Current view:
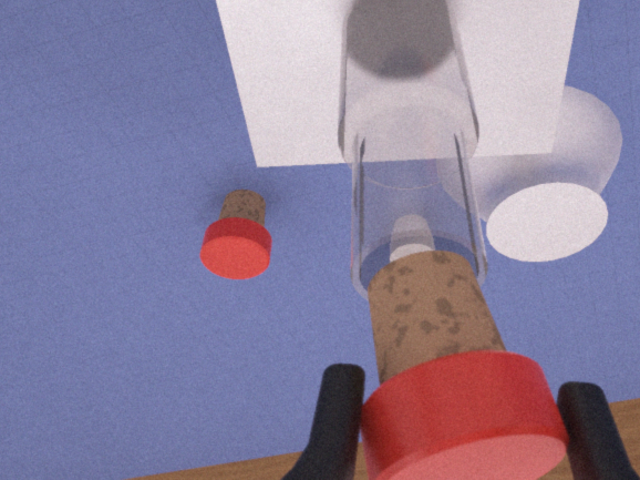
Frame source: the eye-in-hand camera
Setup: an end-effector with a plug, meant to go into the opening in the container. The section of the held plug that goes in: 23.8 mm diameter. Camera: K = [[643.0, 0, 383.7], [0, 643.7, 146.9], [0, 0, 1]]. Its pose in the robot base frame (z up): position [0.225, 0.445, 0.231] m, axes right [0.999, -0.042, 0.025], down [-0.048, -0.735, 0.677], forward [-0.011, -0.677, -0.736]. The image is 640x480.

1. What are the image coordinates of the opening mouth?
[419, 274]

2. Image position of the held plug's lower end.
[419, 282]

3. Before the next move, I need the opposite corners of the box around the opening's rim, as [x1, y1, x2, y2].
[359, 235, 478, 308]

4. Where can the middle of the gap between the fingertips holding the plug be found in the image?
[460, 389]

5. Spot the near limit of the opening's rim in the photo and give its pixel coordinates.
[416, 235]

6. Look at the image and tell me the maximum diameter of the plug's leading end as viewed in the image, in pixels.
106 px

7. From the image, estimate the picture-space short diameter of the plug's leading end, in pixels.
56 px

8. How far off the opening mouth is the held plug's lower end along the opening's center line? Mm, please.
2.0 mm

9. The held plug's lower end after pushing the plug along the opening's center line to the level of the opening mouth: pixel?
[419, 274]

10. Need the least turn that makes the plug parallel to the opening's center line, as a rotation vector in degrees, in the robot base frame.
[-3, -10, 0]

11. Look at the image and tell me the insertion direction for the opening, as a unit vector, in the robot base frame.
[0.00, 0.00, -1.00]

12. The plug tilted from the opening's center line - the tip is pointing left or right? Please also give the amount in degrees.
left, 9°

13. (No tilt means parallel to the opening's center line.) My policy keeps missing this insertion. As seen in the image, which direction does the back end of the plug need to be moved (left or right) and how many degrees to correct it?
Left, 9 degrees

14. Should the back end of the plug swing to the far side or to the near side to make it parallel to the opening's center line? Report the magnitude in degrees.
near side, 4°

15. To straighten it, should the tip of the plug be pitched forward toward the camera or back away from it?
The tip should be pitched back away from the camera.
